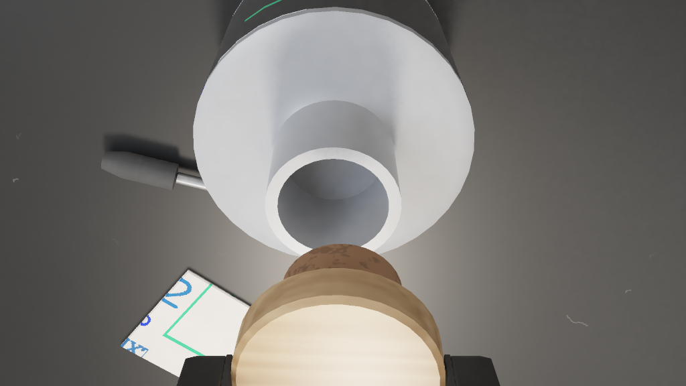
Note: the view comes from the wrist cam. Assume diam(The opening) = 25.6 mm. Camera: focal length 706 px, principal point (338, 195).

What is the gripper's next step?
Tilt the held plug's rear end 3° farther from the camera, pivoting on its leading end. Move the held plug 2 mm left and 1 mm closer to the camera. Then push it straight in.
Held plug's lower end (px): (341, 294)
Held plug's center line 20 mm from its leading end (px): (338, 366)
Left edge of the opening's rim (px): (277, 207)
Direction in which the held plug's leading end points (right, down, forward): [0.03, -0.49, 0.87]
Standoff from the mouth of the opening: 30 mm
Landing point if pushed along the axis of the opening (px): (341, 210)
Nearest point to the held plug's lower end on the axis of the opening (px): (332, 291)
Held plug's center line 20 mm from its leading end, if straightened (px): (342, 371)
